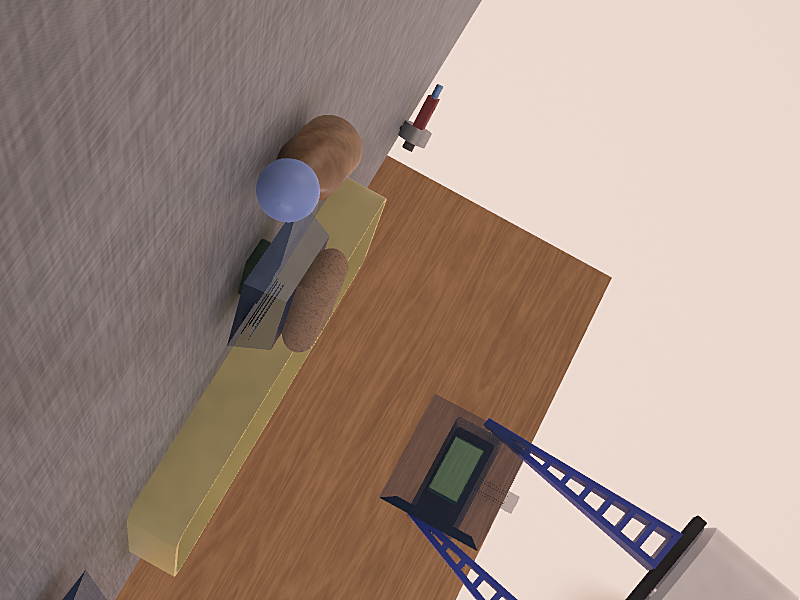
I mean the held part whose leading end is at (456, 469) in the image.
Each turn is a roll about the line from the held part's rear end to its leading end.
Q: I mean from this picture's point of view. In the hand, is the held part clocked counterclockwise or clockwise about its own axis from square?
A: Counterclockwise
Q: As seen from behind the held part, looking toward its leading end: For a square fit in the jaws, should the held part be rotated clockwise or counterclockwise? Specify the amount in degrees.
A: Counterclockwise, 13 deg
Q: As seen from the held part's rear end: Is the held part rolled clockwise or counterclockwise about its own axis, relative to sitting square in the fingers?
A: Clockwise
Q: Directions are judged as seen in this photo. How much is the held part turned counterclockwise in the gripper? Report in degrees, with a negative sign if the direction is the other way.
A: 13
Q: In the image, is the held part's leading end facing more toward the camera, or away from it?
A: Toward
